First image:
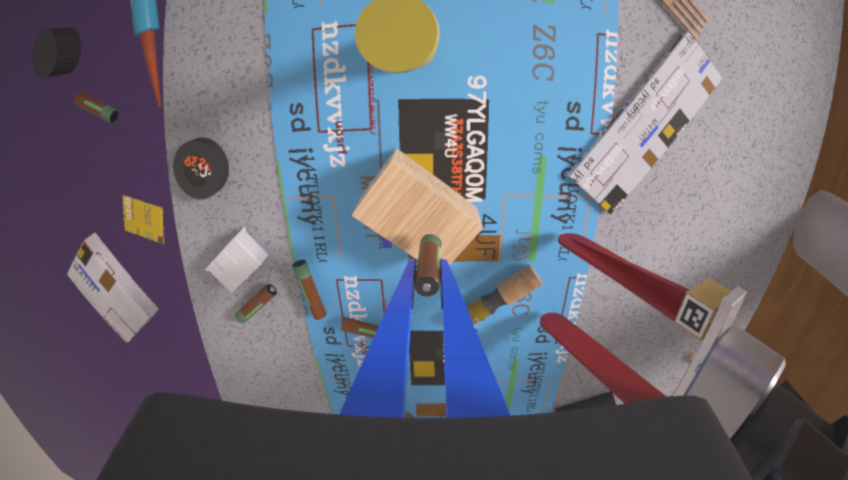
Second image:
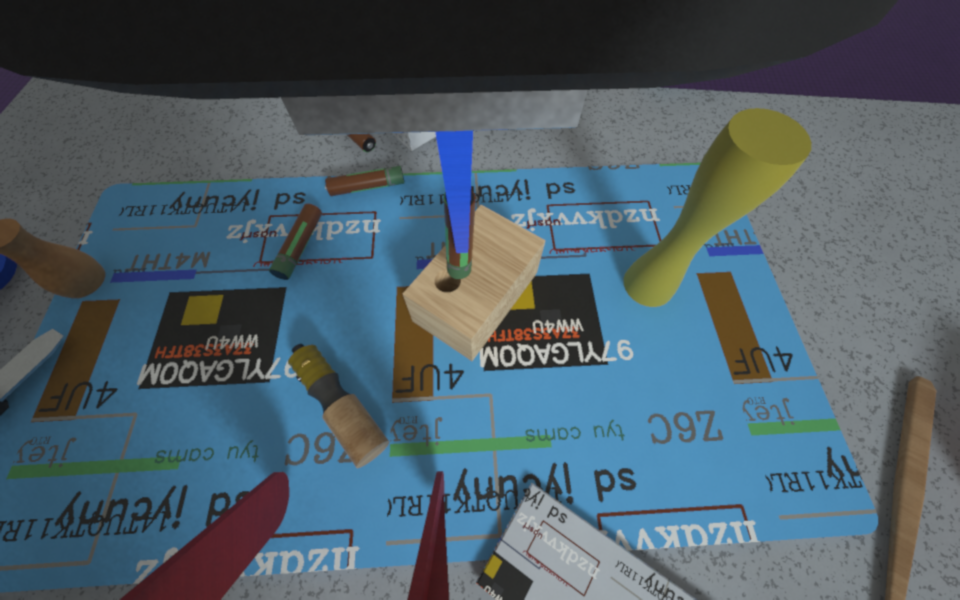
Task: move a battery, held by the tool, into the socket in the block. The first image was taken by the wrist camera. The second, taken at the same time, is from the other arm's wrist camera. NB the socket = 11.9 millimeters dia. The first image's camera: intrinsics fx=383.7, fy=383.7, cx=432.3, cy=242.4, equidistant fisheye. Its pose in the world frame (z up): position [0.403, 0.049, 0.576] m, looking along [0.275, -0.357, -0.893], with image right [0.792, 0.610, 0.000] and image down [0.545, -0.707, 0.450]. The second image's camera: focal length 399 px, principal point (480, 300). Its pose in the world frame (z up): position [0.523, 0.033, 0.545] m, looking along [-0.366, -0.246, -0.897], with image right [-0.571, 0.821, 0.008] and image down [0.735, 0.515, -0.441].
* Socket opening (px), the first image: (430, 243)
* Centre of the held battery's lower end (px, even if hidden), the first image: (430, 242)
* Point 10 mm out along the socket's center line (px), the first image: (430, 252)
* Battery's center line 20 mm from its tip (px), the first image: (428, 260)
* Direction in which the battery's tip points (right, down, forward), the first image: [0.02, -0.41, 0.91]
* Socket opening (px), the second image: (447, 280)
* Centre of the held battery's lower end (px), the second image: (459, 269)
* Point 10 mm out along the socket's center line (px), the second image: (446, 269)
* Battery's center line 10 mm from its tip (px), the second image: (459, 255)
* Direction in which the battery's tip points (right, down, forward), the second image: [-0.05, 0.46, 0.88]
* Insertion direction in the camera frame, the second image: [-0.01, 0.44, 0.90]
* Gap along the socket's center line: 10 mm
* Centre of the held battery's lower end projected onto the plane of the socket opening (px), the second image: (459, 280)
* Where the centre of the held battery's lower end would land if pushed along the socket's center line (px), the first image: (430, 234)

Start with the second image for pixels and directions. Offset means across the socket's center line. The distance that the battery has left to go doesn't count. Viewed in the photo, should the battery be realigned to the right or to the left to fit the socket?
Left

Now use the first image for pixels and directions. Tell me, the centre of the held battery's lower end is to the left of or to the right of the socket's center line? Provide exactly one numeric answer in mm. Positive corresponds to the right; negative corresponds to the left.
0
